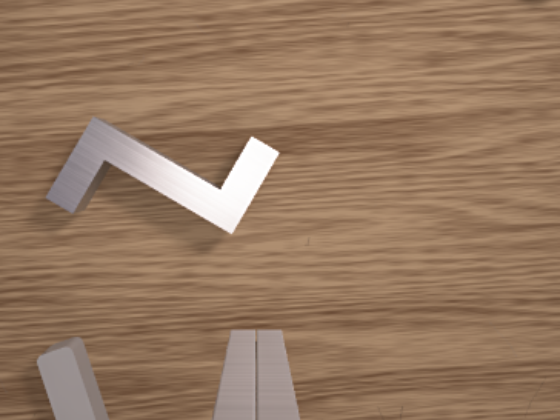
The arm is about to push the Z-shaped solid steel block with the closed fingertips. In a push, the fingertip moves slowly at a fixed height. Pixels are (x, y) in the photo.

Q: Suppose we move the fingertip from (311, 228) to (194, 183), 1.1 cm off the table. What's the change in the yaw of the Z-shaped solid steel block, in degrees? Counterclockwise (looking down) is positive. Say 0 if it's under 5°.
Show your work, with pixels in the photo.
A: In the photo, it goes mostly left.
The center of mass is at (165, 174).
The push's line passes through the center of mass.
Pushing left, through the center of mass, slides it with almost no turn.
Answer: 0
